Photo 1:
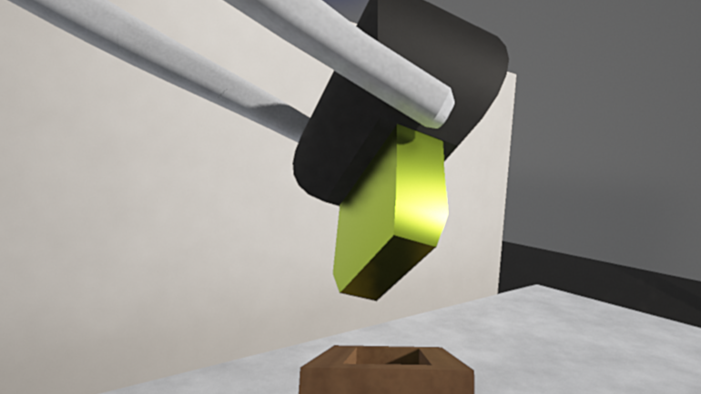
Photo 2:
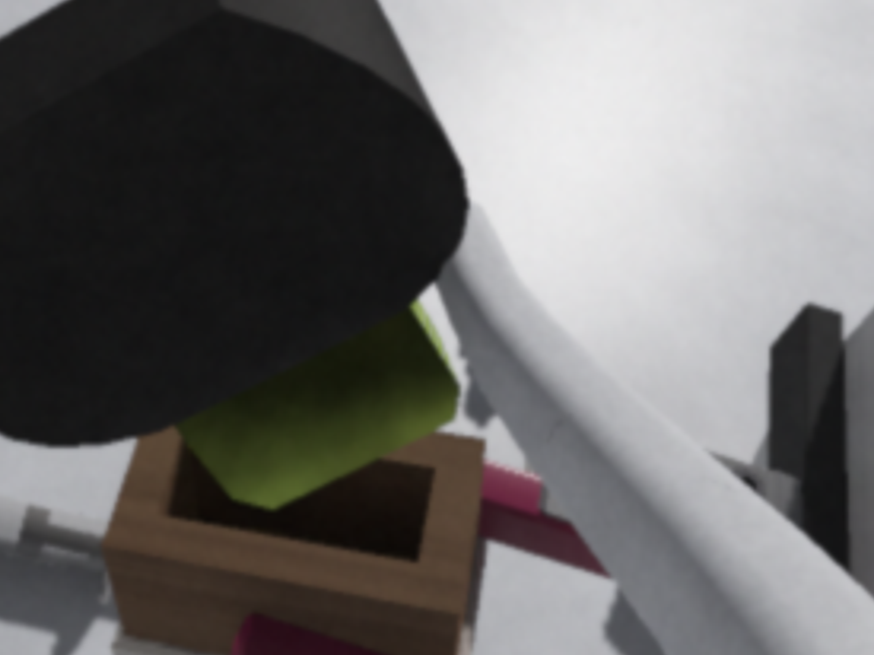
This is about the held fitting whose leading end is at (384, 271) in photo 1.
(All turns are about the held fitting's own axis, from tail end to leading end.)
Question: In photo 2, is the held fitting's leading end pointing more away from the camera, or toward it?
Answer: away

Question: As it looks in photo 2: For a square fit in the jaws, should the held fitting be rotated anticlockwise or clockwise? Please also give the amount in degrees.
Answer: 9° clockwise

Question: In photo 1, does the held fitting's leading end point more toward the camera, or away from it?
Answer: toward

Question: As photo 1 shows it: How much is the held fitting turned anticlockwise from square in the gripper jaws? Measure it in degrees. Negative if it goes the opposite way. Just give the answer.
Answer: -9

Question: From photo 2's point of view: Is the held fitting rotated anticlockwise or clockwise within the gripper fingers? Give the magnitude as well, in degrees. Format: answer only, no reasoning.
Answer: 9° anticlockwise
